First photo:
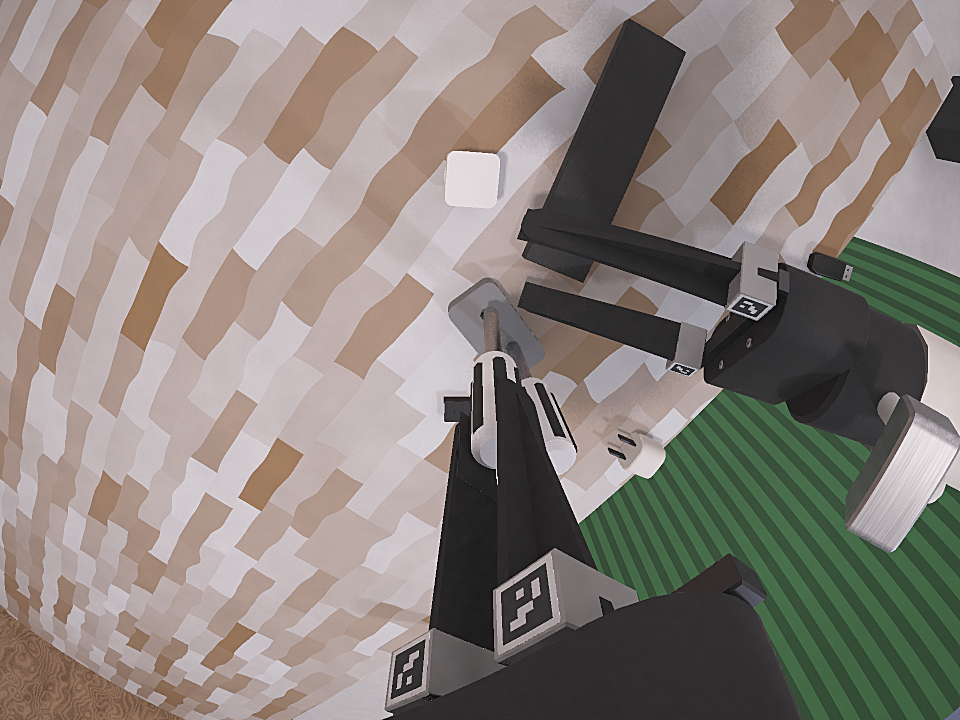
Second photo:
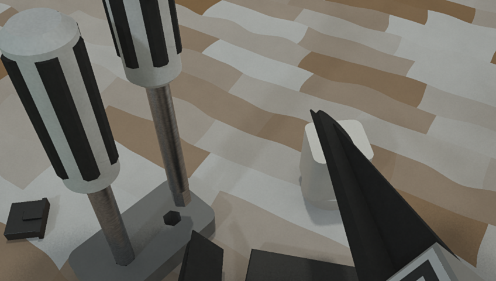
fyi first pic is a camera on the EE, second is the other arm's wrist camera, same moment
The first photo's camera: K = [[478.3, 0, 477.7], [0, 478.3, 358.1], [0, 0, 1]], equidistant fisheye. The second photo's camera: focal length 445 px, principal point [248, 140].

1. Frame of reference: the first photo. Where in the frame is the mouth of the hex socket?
[487, 314]
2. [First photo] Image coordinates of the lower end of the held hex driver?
[490, 312]
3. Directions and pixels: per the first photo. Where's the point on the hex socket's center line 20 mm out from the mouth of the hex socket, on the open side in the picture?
[491, 326]
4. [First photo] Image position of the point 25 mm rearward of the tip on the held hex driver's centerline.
[492, 330]
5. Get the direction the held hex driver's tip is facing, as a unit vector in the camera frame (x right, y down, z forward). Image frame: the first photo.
[0.00, -0.45, 0.89]
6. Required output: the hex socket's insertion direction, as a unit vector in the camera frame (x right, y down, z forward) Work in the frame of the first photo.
[-0.08, -0.42, 0.91]
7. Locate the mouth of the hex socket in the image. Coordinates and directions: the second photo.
[172, 218]
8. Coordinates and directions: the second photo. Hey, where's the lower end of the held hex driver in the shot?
[182, 200]
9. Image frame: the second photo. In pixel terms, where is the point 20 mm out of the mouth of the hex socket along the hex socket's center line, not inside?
[166, 192]
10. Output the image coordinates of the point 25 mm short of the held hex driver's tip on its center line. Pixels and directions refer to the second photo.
[173, 161]
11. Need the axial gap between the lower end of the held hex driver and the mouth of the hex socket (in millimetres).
13
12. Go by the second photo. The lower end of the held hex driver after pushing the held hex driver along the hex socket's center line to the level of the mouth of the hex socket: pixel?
[184, 217]
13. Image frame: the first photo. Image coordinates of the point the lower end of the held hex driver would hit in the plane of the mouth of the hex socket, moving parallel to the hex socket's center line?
[488, 305]
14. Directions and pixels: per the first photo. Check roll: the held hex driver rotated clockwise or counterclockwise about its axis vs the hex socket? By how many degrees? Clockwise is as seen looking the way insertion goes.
7° counterclockwise
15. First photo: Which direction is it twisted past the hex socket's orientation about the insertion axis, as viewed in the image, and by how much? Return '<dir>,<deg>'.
counterclockwise,7
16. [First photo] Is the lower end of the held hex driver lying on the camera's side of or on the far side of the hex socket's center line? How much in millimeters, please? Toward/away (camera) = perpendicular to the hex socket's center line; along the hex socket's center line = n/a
5 mm to the camera's side
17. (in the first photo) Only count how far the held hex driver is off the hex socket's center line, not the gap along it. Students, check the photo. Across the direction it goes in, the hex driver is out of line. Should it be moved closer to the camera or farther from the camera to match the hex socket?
Farther
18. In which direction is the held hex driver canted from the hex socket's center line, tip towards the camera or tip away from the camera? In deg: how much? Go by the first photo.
1° towards
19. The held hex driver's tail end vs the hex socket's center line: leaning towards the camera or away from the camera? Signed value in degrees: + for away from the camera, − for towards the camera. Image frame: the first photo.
1
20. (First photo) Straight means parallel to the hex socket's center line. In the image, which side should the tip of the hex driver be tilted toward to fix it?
Left
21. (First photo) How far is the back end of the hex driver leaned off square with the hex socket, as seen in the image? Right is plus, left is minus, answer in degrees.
-5°
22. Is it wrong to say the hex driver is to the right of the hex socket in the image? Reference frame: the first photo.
No
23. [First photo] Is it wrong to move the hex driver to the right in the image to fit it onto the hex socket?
Yes
